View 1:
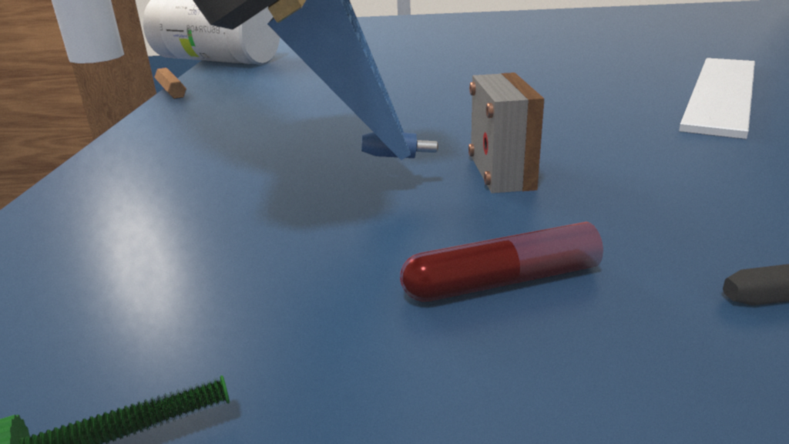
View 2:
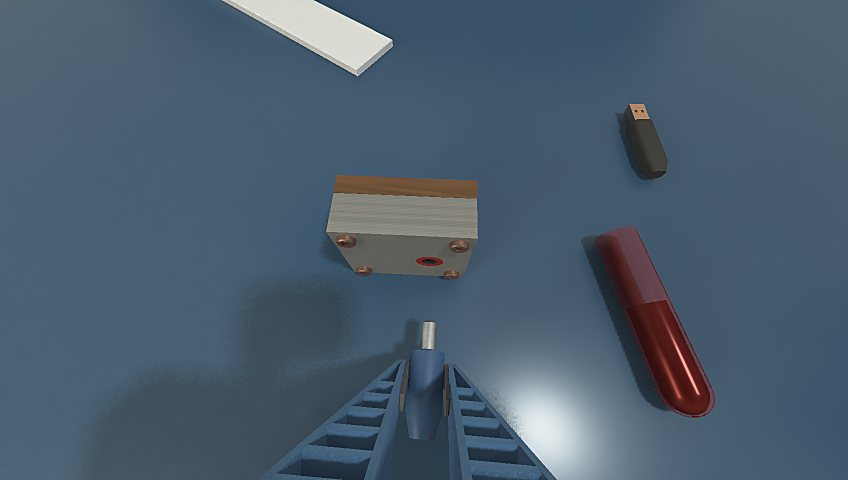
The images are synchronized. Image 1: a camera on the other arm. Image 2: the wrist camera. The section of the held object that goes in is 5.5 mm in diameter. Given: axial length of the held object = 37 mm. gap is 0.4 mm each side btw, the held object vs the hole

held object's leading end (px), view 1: (437,147)
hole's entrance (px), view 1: (485,143)
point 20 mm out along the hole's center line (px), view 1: (444,146)
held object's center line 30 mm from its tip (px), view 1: (375,143)
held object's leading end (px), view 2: (429,321)
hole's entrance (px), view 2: (429,261)
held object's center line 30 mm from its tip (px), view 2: (423,414)
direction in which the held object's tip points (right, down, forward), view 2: [0.08, -0.86, 0.50]
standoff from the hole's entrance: 23.6 mm
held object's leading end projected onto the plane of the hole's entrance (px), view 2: (432,261)
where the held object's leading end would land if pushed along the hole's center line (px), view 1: (486,143)

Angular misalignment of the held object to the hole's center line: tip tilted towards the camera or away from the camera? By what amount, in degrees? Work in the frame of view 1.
away, 1°

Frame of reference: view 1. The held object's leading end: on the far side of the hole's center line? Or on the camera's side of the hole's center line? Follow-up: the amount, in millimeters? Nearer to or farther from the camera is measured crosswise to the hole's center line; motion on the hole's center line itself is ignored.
camera's side, 1.1 mm

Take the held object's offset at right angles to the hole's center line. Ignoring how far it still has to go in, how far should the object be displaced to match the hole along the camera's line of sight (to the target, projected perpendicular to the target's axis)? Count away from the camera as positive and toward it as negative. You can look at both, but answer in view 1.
+1.1 mm

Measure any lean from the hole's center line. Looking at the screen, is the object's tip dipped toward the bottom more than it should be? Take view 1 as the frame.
Yes

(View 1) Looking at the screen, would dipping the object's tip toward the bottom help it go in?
No

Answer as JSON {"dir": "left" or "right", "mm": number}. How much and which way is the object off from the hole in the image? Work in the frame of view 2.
{"dir": "right", "mm": 1.1}

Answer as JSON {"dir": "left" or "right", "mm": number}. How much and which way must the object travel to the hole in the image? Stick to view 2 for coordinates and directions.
{"dir": "left", "mm": 1.1}
